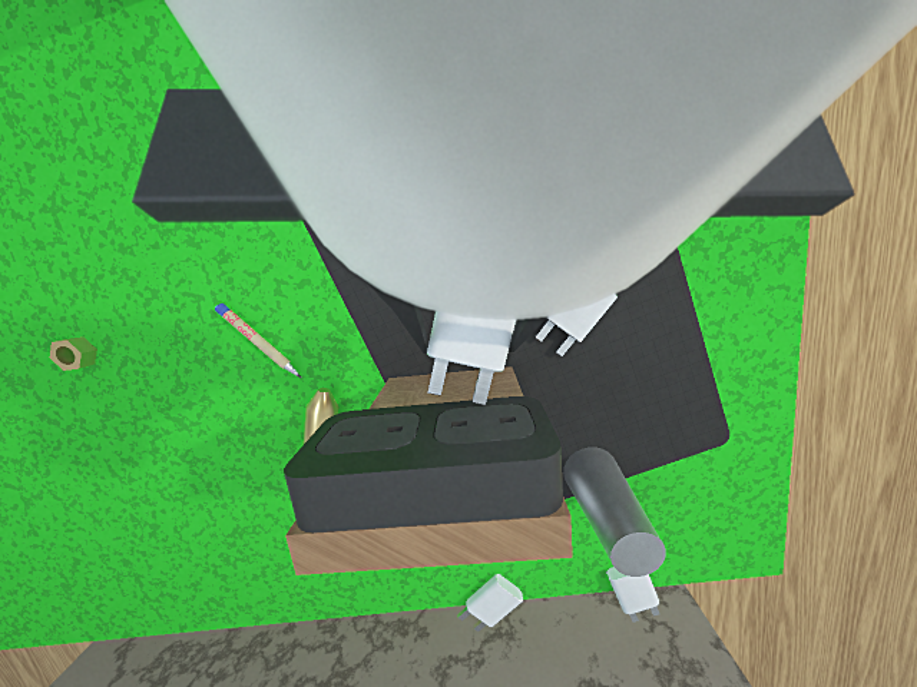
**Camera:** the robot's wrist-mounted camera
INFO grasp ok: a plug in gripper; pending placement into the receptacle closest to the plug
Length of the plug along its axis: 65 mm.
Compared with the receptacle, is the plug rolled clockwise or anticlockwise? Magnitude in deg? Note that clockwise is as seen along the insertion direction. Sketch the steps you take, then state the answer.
Across its tip, its midline runs from [427, 392] to [484, 404]
Matched to the receptacle, that would run from [428, 391] to [484, 404]
So it's rolled about 2° anticlockwise
Answer: 2 degrees anticlockwise
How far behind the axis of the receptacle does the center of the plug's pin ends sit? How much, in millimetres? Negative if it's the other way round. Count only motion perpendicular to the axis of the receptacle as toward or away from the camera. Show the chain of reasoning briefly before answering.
Tip at [456, 398], receptacle at [483, 421]
Gap along the axis ≈ 7.3 mm
Pushed straight in, it lands at [458, 412]
Its miss has a component of 12.0 px away from the viewer
Scale that way ≈ 0.93 px/mm
Offset = 12.0 / 0.93 = 12.9 mm
Answer: +12.9
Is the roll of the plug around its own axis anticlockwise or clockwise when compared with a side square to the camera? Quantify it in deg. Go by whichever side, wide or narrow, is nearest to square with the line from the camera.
5 degrees anticlockwise
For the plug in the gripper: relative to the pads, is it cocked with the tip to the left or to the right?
left
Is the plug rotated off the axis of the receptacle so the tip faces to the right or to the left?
left
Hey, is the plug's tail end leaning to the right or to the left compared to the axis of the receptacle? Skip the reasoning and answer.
right
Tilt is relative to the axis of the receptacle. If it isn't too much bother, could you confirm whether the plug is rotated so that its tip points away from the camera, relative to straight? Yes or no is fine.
No
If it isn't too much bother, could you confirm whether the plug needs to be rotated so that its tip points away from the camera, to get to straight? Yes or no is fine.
Yes
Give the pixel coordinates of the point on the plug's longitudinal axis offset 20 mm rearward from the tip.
[465, 358]
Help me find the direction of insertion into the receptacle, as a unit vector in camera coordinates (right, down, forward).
[0.11, 0.97, 0.23]
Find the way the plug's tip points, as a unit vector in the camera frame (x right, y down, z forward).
[-0.22, 0.97, 0.14]
